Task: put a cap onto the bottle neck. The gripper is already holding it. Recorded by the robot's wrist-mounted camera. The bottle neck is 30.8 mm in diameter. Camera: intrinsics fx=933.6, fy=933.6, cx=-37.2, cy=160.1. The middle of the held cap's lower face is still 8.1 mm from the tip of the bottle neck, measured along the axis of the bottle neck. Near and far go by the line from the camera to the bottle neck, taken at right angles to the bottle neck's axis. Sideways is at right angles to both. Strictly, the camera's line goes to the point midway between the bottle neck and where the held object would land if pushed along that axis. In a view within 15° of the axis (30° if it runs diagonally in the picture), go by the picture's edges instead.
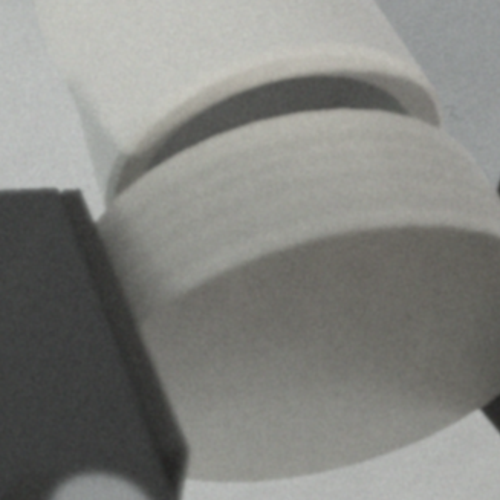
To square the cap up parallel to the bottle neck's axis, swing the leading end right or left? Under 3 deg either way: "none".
none
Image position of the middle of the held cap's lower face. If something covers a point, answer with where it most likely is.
[271, 260]
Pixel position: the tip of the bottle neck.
[273, 182]
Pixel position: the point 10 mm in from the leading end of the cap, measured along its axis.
[313, 360]
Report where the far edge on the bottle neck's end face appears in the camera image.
[308, 267]
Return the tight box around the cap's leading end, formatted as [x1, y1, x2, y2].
[69, 107, 481, 372]
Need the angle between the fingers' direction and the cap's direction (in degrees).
16 deg
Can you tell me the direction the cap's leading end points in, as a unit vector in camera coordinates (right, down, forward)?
[-0.09, -0.70, 0.70]
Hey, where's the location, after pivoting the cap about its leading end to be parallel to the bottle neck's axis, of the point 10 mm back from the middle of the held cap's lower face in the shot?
[313, 360]
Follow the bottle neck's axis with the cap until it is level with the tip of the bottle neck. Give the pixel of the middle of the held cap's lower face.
[242, 191]
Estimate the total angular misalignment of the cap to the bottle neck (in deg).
0 deg
